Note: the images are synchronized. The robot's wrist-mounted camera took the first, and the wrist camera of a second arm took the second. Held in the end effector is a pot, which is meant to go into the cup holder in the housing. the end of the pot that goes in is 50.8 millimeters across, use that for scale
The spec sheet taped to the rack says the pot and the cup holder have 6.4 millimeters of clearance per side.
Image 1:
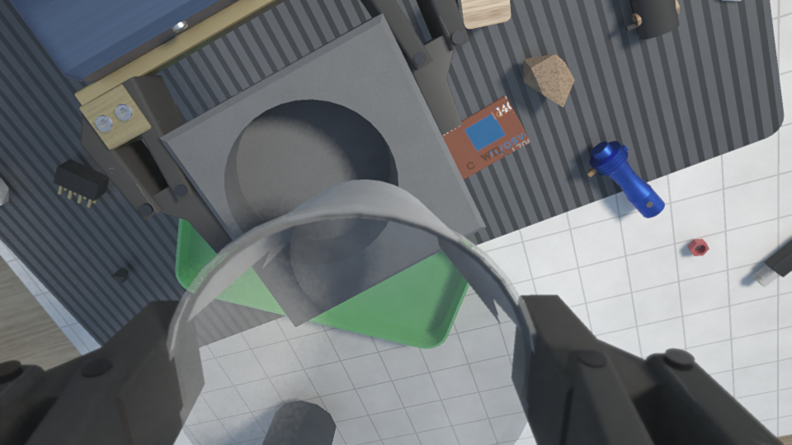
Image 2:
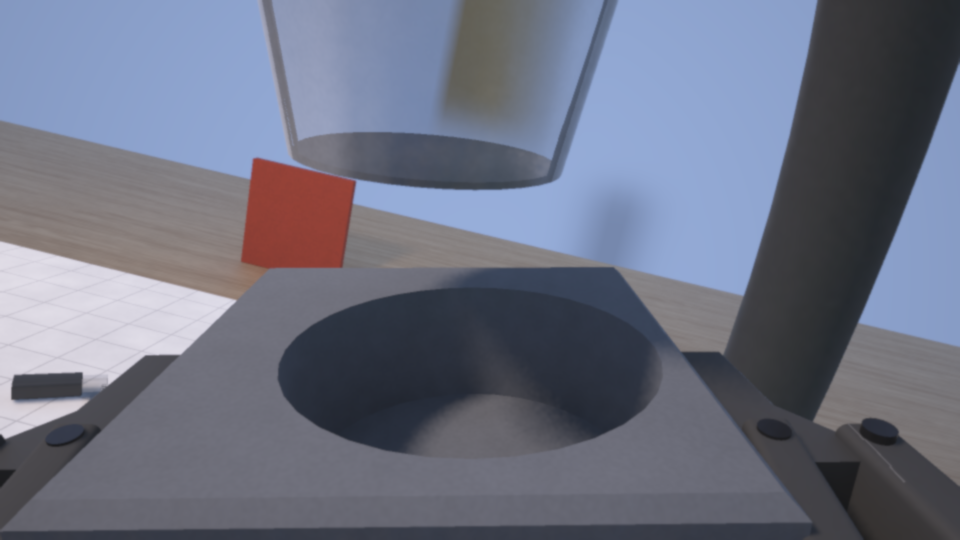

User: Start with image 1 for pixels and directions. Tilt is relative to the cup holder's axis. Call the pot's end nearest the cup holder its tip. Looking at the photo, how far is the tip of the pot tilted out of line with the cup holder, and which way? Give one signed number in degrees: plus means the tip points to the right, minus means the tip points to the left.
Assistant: 6°
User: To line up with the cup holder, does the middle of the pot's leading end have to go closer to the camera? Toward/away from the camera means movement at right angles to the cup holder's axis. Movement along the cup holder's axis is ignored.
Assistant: Yes
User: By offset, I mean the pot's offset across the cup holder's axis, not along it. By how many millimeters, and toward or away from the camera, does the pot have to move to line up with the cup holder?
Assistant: 15.1 mm toward the camera.
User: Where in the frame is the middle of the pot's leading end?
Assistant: (365, 254)
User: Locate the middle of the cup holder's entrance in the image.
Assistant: (313, 187)
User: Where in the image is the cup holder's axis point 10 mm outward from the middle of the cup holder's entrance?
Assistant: (312, 195)
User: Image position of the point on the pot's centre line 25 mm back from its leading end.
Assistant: (362, 290)
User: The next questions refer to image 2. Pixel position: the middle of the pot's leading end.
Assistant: (428, 158)
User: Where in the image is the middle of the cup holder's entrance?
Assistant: (471, 348)
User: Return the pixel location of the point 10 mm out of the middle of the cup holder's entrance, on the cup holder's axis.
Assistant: (470, 293)
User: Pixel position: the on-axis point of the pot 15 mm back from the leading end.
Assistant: (433, 75)
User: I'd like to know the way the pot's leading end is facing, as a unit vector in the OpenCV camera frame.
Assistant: [-0.09, 0.93, 0.34]
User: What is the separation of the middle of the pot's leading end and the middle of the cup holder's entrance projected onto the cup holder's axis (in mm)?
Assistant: 29.8
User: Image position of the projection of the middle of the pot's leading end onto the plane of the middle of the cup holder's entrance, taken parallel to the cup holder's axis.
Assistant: (431, 305)
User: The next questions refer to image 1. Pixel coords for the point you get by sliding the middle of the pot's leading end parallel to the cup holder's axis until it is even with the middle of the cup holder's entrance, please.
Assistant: (359, 222)
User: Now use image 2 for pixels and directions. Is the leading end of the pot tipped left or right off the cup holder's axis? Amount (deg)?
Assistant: 5° left
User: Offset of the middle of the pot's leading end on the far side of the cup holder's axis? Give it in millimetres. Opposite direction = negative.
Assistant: 21.2
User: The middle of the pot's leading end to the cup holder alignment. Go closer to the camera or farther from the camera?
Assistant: Closer
